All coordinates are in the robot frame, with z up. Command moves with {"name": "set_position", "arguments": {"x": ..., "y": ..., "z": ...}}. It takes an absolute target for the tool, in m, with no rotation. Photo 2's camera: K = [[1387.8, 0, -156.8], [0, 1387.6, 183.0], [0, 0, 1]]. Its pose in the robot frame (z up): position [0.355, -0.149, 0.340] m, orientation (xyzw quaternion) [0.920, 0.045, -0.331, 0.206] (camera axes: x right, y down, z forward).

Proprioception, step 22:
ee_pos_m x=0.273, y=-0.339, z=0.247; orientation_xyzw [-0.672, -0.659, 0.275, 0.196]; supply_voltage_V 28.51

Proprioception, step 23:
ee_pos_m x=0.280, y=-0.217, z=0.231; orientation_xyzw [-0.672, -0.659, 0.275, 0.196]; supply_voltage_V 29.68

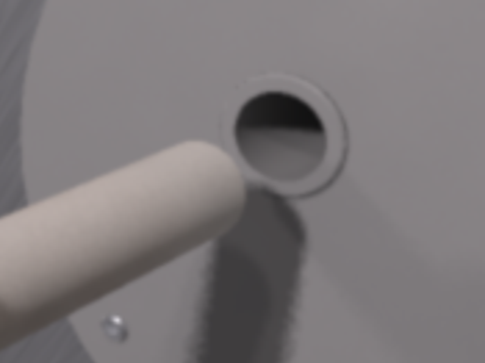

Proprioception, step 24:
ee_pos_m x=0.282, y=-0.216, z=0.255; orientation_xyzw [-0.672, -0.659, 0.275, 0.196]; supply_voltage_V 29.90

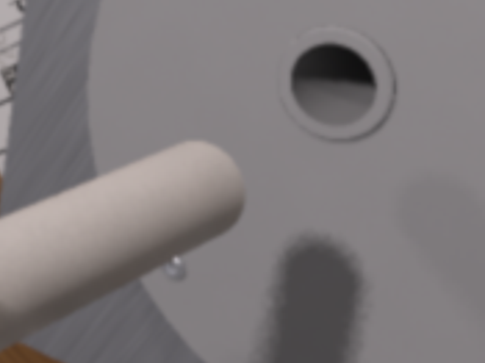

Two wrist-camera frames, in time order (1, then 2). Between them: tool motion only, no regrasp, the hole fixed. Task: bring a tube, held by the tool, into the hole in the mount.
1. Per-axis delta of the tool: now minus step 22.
x=0.009, y=0.123, z=0.008

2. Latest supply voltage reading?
29.90 V

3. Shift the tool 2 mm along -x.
{"name": "set_position", "arguments": {"x": 0.280, "y": -0.216, "z": 0.255}}

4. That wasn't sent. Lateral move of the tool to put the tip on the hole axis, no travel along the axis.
{"name": "set_position", "arguments": {"x": 0.282, "y": -0.216, "z": 0.255}}
